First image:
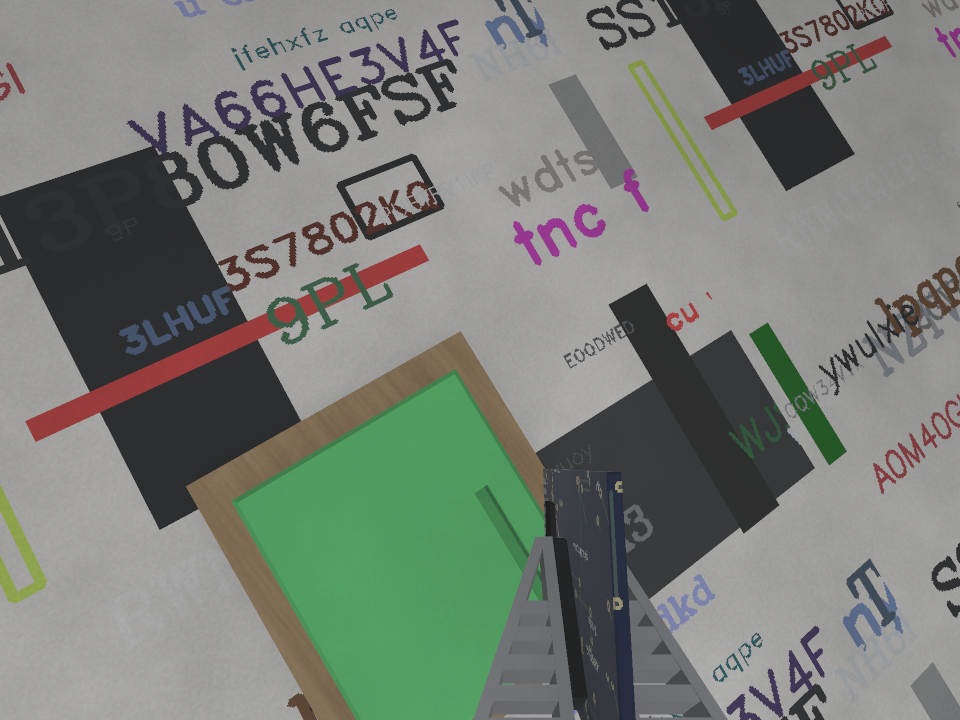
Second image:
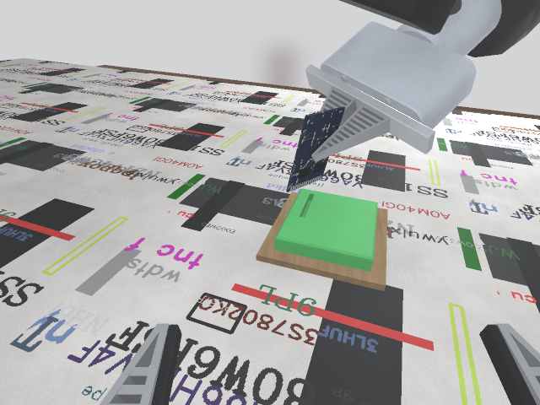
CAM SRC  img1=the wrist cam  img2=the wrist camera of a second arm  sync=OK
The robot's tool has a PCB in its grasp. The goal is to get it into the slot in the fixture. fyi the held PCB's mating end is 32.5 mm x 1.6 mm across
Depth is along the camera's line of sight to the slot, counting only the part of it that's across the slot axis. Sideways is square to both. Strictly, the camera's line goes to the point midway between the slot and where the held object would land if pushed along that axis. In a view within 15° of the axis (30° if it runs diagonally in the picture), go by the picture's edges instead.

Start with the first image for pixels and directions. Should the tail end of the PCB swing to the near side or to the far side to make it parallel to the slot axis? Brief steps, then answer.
Leading end at [548, 549]
50 mm back along its center line: [612, 626]
If it were straight, that would be at [706, 630]
The difference has a component of 83.3 px to the near side
At about 8.73 px/mm, that's 83.3 / 8.73 = 9.5 mm
Its tail end leans asin(9.5 / 50) = 11° that way, so its leading end points to the far side
Answer: far side
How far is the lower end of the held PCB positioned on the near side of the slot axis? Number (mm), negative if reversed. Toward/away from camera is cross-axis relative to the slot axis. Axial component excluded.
0.0
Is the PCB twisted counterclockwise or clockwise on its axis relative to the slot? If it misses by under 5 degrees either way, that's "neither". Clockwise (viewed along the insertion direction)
clockwise
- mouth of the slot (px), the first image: [519, 551]
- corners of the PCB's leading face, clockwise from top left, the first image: [542, 468], [550, 468], [555, 635], [547, 635]
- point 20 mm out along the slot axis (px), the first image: [549, 570]
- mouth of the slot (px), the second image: [307, 204]
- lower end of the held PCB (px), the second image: [304, 185]
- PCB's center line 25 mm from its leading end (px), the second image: [313, 153]
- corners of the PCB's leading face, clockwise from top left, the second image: [286, 191], [320, 178], [321, 179], [287, 192]
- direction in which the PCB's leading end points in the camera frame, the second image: [-0.17, 0.75, 0.64]
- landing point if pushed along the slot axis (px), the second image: [302, 204]
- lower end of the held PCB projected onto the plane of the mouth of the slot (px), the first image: [526, 537]
